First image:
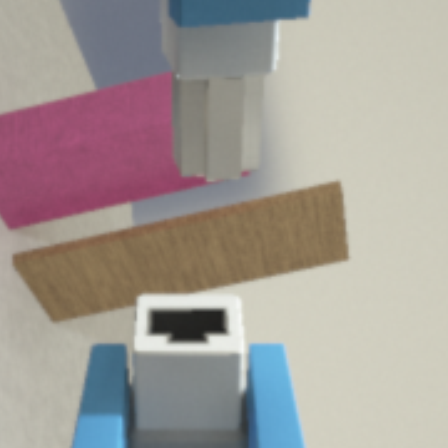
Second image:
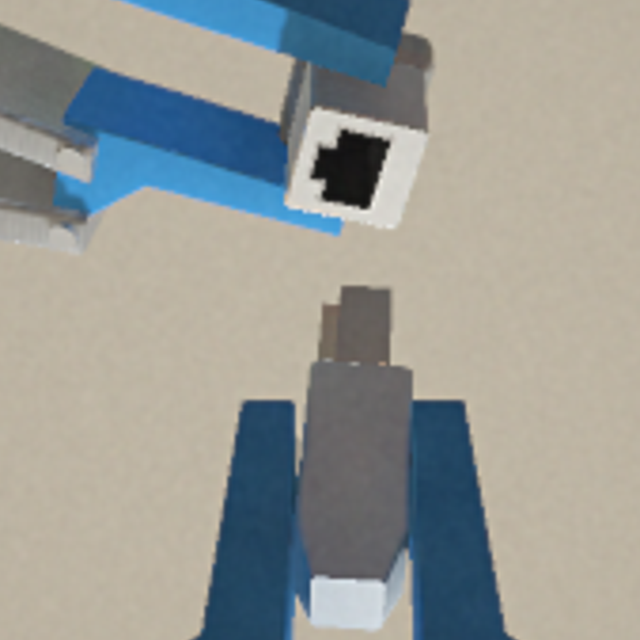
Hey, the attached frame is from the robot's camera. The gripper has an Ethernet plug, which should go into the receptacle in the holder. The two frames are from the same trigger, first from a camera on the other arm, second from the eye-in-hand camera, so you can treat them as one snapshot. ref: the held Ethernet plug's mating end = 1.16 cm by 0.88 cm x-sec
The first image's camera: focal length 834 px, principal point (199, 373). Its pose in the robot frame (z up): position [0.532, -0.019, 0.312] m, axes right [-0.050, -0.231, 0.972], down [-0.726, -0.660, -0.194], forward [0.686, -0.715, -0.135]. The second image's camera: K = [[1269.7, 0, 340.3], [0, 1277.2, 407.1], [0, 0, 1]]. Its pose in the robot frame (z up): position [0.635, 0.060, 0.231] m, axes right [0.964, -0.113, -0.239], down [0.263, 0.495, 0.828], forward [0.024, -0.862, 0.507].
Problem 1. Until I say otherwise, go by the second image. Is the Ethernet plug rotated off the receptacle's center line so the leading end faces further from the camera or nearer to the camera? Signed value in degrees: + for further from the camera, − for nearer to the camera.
0.7
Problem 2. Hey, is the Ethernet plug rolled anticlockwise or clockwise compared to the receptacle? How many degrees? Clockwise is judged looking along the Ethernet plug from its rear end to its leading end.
Anticlockwise, 11.5°
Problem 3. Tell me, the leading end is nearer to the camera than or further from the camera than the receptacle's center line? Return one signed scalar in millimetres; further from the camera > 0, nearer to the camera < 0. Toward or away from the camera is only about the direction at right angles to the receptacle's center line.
5
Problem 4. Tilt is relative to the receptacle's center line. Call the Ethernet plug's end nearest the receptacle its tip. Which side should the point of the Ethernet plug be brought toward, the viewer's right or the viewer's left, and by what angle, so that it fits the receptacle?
The viewer's left, 2.7°
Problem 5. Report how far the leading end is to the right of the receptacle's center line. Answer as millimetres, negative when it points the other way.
1
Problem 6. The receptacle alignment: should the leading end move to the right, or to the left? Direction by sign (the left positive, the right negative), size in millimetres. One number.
1
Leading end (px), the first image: (215, 164)
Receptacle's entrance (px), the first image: (187, 321)
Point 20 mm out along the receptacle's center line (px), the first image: (187, 210)
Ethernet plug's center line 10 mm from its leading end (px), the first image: (216, 98)
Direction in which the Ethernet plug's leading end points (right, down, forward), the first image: [-0.01, 0.77, 0.64]
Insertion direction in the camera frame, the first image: [-0.01, 0.80, 0.60]
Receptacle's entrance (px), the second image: (355, 170)
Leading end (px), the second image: (364, 319)
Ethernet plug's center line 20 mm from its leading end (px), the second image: (357, 431)
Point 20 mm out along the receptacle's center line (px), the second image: (355, 260)
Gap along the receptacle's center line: 26 mm
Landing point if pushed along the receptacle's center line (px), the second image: (363, 197)
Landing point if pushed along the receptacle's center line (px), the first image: (212, 314)
